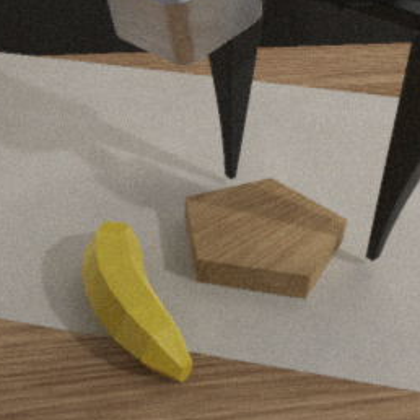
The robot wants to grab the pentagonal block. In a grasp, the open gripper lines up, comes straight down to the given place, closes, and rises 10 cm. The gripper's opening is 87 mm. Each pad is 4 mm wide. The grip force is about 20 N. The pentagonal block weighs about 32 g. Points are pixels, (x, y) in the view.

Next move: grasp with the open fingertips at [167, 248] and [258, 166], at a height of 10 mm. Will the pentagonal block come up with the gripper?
No
